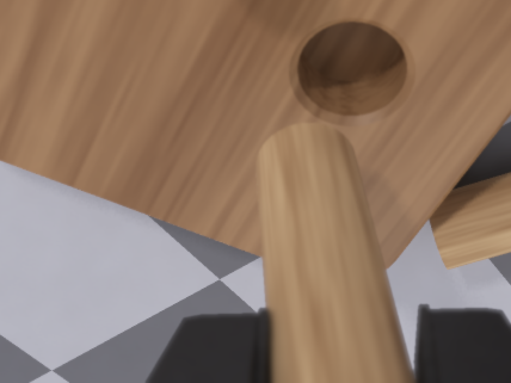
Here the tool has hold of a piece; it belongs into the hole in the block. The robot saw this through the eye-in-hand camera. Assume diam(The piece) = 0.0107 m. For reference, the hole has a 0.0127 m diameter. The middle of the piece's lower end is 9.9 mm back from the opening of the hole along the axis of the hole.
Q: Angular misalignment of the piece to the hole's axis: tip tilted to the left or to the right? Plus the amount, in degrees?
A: 7° left
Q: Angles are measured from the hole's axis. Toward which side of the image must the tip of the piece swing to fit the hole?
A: Right
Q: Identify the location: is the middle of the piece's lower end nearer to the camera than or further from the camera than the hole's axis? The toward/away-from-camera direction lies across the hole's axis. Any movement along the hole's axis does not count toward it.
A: further
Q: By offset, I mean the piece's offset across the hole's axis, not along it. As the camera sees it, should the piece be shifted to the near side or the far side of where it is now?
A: the near side
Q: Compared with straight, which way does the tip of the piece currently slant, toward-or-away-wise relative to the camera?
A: Away from the camera
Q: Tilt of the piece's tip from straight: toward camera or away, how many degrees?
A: Away, 3°
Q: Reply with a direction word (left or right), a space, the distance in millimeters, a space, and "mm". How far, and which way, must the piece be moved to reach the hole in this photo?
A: right 5.0 mm
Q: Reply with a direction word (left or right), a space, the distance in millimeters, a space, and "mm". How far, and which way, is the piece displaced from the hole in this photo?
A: left 5.0 mm
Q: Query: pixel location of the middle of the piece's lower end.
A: (306, 165)
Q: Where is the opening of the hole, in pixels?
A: (352, 74)
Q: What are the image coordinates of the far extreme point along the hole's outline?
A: (351, 120)
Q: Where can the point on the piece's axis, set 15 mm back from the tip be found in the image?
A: (322, 259)
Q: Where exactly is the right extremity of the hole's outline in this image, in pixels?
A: (407, 75)
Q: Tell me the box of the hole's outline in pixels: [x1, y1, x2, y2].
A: [297, 25, 407, 120]
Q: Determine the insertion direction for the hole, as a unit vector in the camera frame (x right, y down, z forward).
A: [-0.04, -0.54, 0.84]
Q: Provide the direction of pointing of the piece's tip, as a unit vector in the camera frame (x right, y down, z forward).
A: [-0.17, -0.50, 0.85]
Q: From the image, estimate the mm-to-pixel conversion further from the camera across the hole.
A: 7.5
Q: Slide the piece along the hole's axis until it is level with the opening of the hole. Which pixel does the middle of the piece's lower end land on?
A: (308, 113)
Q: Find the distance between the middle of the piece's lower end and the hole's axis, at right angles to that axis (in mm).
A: 7.4
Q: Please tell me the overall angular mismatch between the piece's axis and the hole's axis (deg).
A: 8
